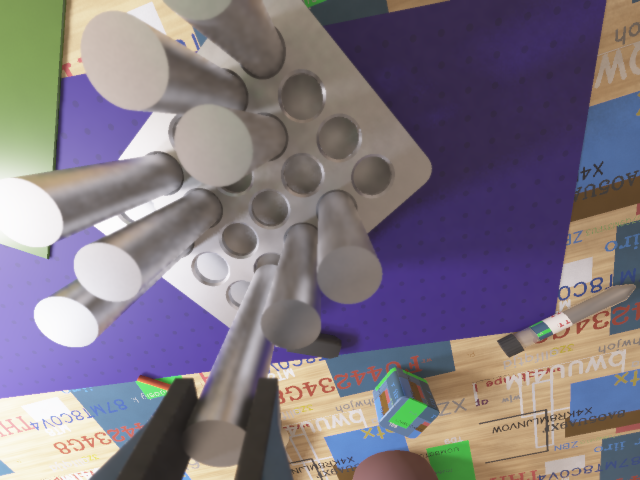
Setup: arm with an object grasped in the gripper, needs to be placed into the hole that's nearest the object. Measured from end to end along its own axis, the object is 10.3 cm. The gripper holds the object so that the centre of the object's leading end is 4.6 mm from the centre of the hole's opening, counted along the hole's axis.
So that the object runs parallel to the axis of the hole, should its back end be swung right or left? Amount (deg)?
0 degrees
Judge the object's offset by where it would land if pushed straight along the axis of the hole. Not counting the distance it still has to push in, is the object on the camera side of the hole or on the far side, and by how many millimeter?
On the far side, 4.4 mm.
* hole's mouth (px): (272, 270)
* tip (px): (270, 279)
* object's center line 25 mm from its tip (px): (263, 301)
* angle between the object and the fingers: 0 degrees
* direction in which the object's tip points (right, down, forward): [0.00, -0.38, 0.92]
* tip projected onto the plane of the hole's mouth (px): (271, 276)
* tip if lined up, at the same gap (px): (271, 273)
